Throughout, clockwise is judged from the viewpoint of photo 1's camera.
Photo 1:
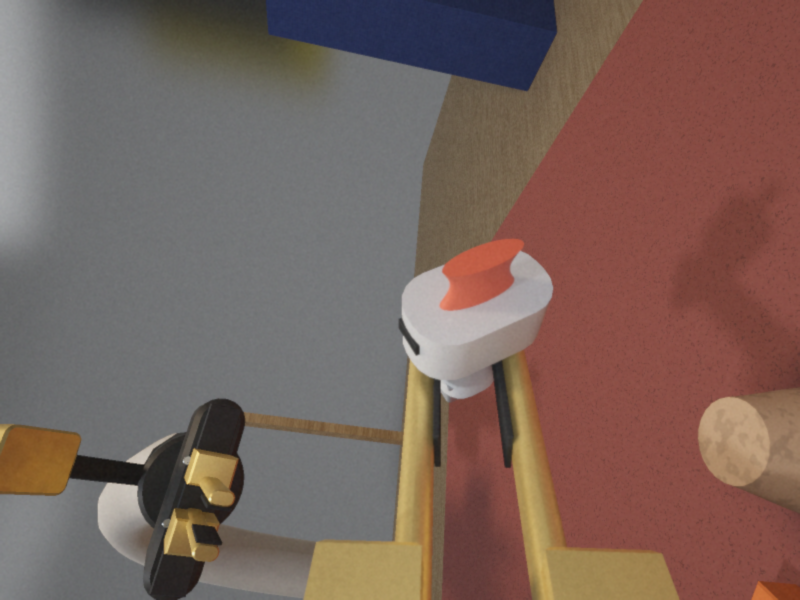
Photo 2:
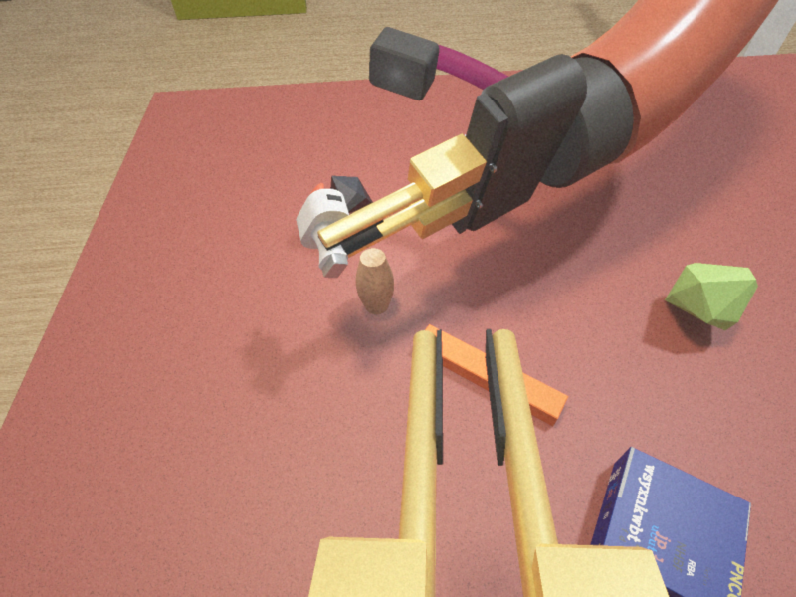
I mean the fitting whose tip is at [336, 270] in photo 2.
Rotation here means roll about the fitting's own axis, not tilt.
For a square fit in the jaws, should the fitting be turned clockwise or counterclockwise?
Clockwise
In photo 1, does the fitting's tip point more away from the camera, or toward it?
Away
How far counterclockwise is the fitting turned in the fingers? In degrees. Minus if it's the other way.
29
